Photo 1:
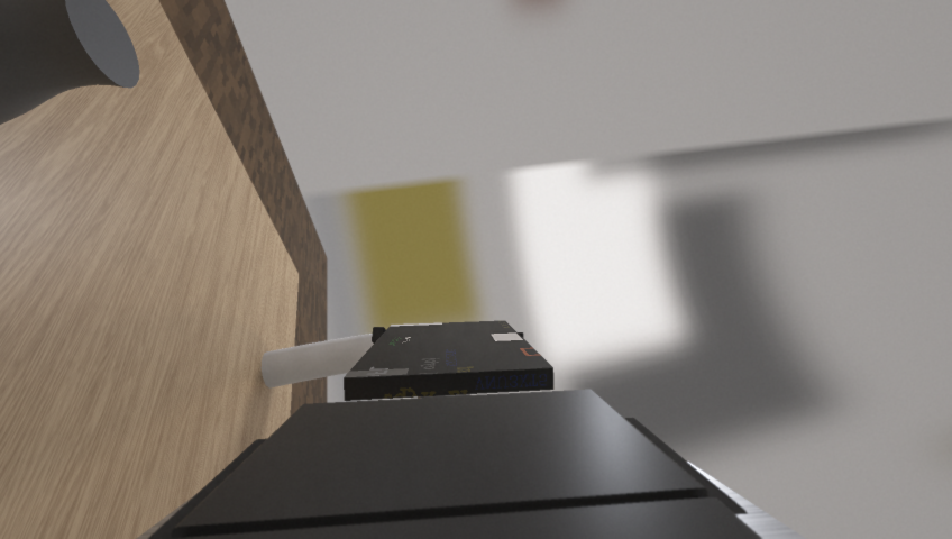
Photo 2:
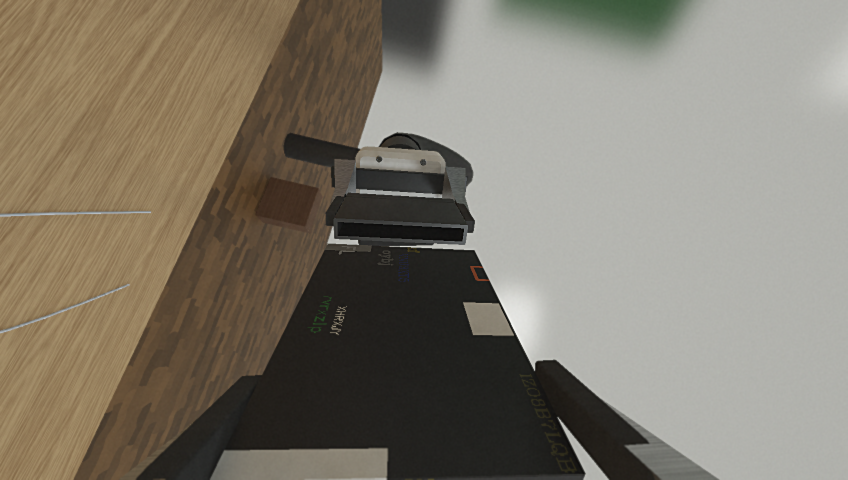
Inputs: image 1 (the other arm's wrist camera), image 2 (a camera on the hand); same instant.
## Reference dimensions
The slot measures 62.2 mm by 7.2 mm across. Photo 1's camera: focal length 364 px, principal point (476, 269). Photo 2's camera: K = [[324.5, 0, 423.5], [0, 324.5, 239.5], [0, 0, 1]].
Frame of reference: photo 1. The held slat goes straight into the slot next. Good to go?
Yes. It's lined up and straight, so push it straight in.
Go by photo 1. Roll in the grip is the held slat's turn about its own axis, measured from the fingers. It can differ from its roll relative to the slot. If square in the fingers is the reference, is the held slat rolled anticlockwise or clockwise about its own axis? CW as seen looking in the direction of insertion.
Clockwise
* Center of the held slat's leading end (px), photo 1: (451, 384)
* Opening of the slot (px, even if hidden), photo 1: (452, 420)
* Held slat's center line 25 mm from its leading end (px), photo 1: (450, 361)
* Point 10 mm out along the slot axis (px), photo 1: (451, 403)
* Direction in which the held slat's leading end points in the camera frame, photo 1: [0.08, 0.02, -1.00]
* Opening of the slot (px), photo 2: (401, 232)
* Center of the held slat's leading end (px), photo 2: (402, 253)
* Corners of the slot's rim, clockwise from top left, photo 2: (337, 221), (464, 228), (462, 241), (337, 235)
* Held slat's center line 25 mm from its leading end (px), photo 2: (402, 284)
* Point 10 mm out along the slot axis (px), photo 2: (401, 240)
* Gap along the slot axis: 0.0248 m
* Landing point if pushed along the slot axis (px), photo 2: (401, 232)
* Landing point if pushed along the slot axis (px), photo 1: (452, 419)
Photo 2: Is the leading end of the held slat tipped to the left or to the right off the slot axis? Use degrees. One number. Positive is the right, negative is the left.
0
